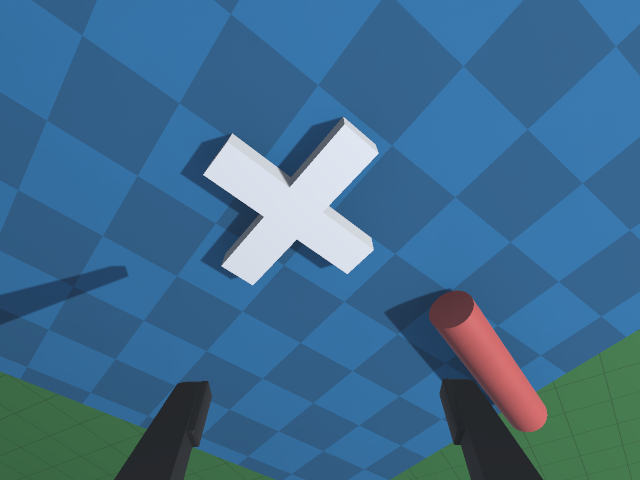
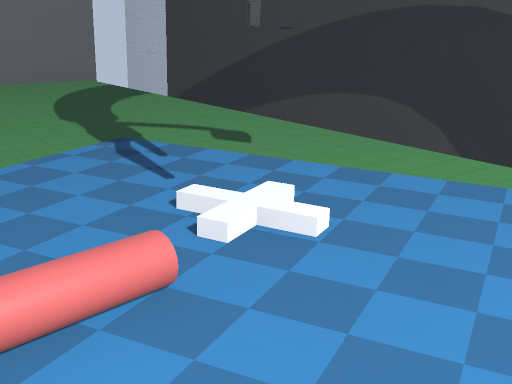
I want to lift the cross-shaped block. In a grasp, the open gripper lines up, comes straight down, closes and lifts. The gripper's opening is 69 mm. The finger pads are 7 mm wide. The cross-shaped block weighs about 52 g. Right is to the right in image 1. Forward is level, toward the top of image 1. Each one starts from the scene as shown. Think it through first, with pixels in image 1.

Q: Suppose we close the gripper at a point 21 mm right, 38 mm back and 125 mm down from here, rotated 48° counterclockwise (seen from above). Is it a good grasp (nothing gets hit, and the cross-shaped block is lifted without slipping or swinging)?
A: Open fingertips: (319, 287) and (398, 217)
Their height above the table: 5 mm
Way in: clear.
The fingers overlap it by 9 mm from their tips.
Width at the pads: 22 mm
Once gripped, the pads press on it head-on.
Weight: about 52 g
Center of mass: (293, 208), 49 mm horizontally from the middle of where it's gripped
The pads can hold that.
Answer: Yes

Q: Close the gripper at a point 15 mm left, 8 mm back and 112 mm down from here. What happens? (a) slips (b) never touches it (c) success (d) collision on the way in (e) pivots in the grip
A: Open fingertips: (232, 224) and (358, 222)
Their height above the table: 17 mm
Way in: clear.
Between the pads: nothing. They close 4 mm short of it.
Answer: b

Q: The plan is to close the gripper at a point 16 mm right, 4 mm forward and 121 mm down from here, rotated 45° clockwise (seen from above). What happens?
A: Open fingertips: (306, 154) and (392, 233)
Their height above the table: 8 mm
Way in: clear.
The fingers overlap it by 5 mm from their tips.
Width at the pads: 23 mm
Once gripped, the pads press on it about 10° from head-on.
Weight: about 52 g
Center of mass: (293, 208), 29 mm horizontally from the middle of where it's gripped
The pads can hold that.
Answer: It's held firmly, and lifts cleanly.

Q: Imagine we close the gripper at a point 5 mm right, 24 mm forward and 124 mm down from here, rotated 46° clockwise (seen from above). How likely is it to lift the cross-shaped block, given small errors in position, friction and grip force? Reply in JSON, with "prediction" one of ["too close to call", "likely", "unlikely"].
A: Open fingertips: (283, 112) and (375, 200)
Their height above the table: 6 mm
Way in: clear.
The fingers overlap it by 8 mm from their tips.
Width at the pads: 23 mm
Once gripped, the pads press on it about 5° from head-on.
Weight: about 52 g
Center of mass: (293, 208), 36 mm horizontally from the middle of where it's gripped
The pads can hold that.
Answer: {"prediction": "likely"}
